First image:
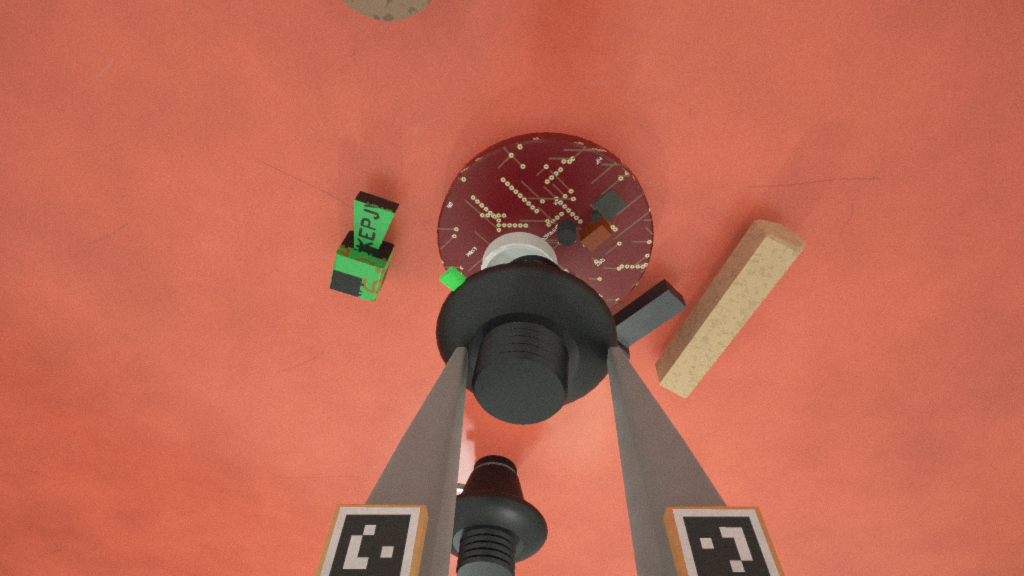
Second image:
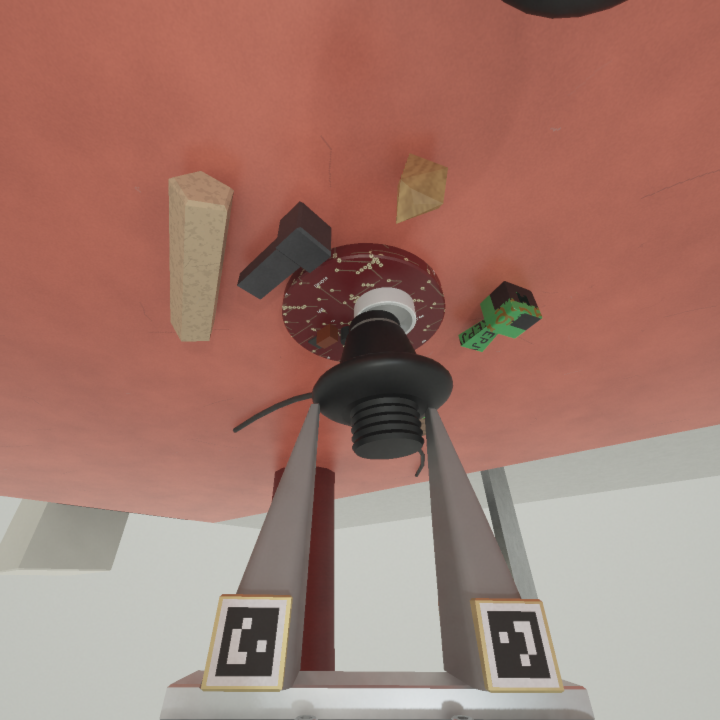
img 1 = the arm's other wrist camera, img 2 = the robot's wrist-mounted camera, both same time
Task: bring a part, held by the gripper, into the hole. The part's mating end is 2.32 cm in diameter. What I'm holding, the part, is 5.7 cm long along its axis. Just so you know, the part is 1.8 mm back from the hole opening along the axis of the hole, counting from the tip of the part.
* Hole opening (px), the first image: (518, 277)
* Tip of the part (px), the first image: (533, 281)
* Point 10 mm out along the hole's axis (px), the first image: (517, 293)
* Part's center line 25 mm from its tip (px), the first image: (527, 322)
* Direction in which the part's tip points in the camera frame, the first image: [0.10, -0.54, 0.83]
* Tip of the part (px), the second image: (374, 325)
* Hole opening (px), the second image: (385, 323)
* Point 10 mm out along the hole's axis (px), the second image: (386, 340)
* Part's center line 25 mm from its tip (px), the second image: (379, 373)
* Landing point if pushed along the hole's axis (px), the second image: (373, 322)
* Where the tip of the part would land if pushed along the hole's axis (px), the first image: (533, 278)

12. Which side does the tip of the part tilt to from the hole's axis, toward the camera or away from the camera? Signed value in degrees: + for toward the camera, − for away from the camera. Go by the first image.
-1

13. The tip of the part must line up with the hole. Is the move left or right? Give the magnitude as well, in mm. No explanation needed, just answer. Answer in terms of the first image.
5 mm left

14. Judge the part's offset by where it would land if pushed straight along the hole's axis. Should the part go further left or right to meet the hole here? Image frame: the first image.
left

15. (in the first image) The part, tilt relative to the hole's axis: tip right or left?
Right

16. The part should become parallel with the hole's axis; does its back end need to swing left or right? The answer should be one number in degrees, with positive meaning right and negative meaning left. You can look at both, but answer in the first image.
3

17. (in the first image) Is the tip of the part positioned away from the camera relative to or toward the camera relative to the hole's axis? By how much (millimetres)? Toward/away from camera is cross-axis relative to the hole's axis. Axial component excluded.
0 mm

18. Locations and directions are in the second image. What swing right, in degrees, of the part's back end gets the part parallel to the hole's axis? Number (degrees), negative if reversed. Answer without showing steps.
-2

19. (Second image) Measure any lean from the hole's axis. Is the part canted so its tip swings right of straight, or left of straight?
Left
